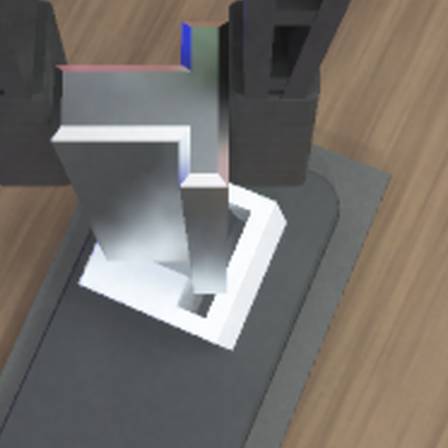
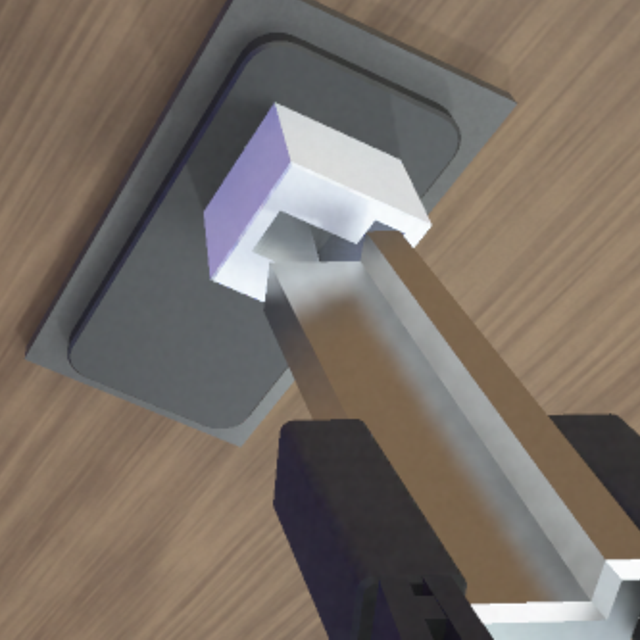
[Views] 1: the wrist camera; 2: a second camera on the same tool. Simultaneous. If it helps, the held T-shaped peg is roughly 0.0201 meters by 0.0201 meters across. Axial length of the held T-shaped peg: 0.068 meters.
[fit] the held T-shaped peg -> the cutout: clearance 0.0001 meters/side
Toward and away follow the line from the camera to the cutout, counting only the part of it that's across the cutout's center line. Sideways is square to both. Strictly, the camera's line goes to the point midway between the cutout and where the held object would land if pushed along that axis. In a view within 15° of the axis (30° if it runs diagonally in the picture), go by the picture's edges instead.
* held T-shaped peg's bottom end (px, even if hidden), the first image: (167, 235)
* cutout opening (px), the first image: (176, 242)
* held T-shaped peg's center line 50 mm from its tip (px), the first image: (149, 145)
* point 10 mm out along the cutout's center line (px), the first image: (165, 234)
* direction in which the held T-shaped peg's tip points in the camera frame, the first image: [0.00, 0.30, 0.95]
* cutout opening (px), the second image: (318, 254)
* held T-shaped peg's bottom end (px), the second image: (325, 282)
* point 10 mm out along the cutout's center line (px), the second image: (327, 289)
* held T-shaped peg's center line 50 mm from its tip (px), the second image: (461, 512)
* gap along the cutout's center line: 8.0 mm
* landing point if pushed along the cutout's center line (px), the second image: (318, 254)
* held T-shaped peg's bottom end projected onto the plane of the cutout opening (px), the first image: (176, 242)

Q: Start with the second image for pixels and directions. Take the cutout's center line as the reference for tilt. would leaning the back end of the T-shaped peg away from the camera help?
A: yes

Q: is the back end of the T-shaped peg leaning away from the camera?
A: no

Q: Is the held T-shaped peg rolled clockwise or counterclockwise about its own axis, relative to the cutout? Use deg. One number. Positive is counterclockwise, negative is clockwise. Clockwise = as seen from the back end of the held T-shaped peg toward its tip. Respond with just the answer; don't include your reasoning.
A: 24

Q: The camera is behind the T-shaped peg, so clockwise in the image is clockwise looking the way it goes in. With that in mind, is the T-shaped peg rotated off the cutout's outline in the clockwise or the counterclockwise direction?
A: It's rotated off in the counterclockwise direction.

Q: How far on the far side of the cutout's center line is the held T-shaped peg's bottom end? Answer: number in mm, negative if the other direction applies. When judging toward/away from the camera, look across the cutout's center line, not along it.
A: 0.0

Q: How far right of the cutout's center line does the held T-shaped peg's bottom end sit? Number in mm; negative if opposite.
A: 0.0
